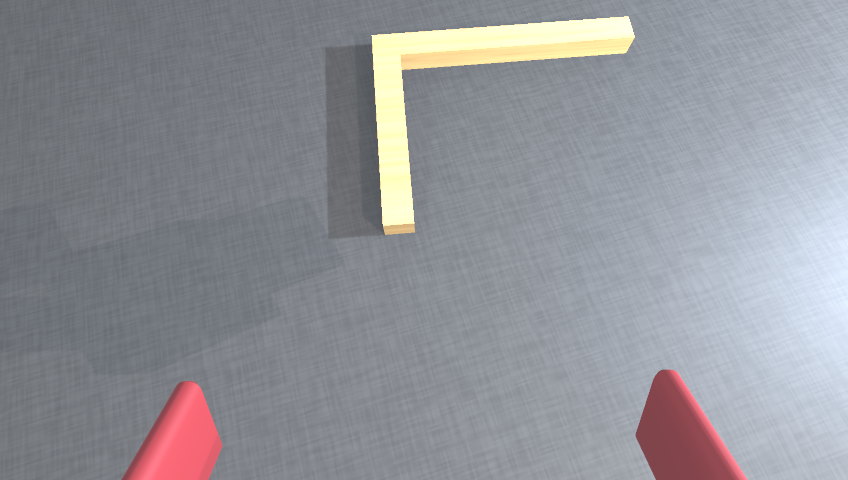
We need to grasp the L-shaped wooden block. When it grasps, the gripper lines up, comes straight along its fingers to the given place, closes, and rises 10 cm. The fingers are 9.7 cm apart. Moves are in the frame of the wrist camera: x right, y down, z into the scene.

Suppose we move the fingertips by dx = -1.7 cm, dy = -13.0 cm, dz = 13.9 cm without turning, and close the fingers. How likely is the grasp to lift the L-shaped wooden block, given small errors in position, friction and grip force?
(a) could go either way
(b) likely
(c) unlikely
a
